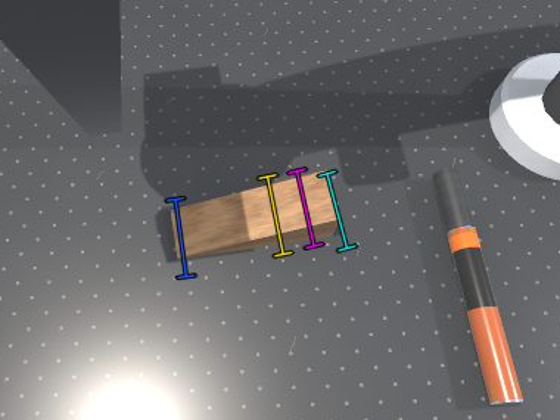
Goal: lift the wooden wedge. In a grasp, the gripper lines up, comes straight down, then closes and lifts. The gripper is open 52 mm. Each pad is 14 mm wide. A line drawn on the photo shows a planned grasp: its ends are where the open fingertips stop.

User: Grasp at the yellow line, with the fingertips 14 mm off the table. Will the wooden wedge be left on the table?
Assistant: No.
